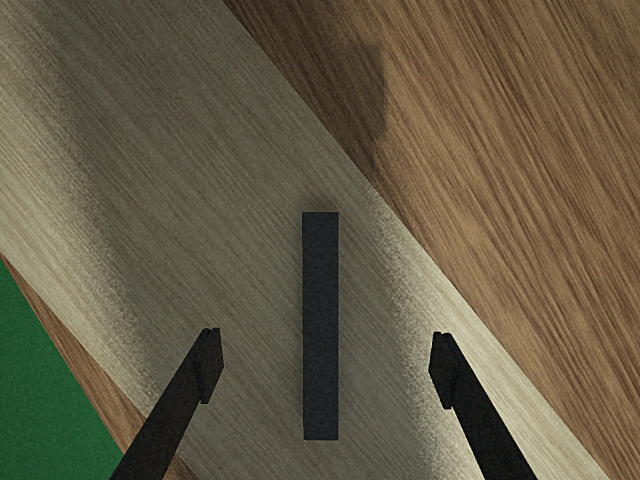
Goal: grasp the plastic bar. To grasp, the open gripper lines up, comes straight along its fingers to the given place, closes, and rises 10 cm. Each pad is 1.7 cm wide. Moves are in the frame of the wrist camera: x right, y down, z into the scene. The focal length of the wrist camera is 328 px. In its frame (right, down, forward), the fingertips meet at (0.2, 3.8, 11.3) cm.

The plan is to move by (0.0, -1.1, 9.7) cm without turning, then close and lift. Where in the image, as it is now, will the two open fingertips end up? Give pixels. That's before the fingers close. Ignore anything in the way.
(267, 281) and (379, 283)

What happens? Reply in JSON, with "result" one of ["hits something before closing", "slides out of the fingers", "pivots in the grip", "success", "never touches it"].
{"result": "success"}

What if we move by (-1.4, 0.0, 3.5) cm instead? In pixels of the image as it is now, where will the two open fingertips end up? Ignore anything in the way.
(213, 322) and (372, 325)

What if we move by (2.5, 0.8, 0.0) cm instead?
(294, 370) and (503, 374)

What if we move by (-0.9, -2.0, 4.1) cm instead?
(229, 276) and (381, 278)

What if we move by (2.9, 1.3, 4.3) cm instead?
(309, 345) and (460, 348)

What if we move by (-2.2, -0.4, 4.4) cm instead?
(204, 308) and (354, 310)

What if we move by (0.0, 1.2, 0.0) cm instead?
(222, 382) and (430, 387)

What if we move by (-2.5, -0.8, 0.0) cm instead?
(150, 325) and (357, 329)

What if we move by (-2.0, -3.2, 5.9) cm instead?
(218, 249) and (355, 251)
